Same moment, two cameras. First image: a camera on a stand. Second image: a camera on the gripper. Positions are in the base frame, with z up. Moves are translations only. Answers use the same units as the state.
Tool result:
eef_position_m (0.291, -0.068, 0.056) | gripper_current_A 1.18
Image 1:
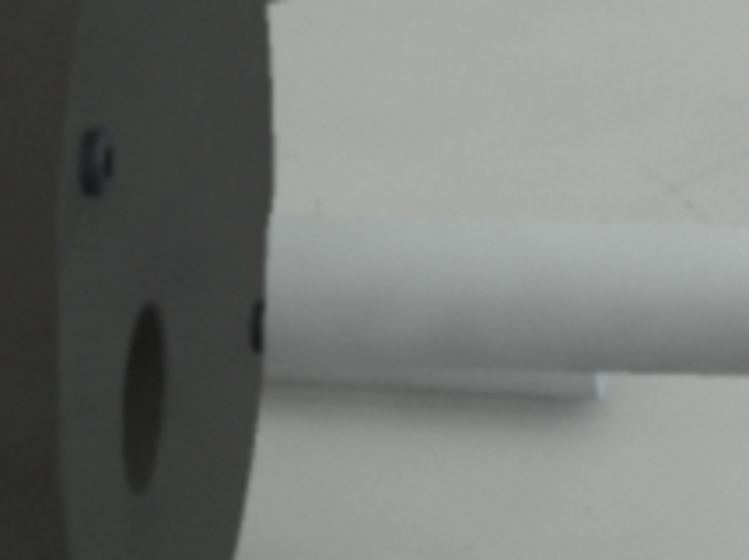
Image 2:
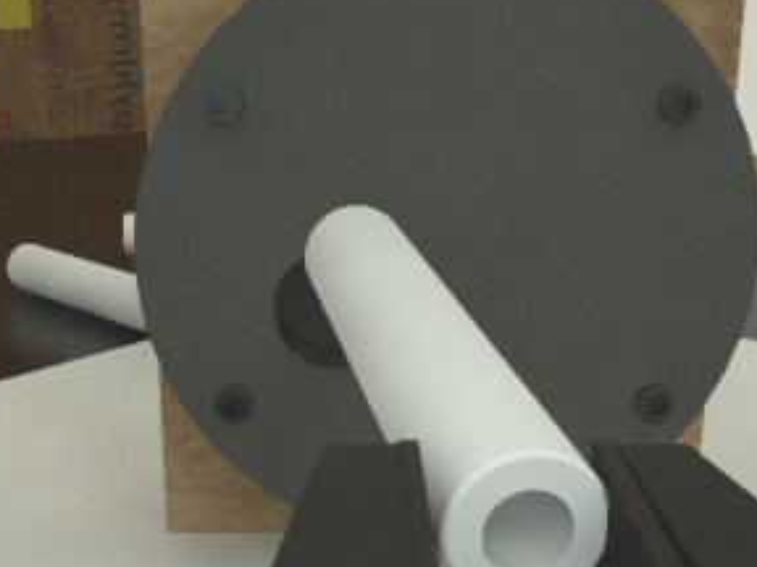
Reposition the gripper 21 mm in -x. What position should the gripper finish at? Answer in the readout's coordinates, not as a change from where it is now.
(0.270, -0.068, 0.056)
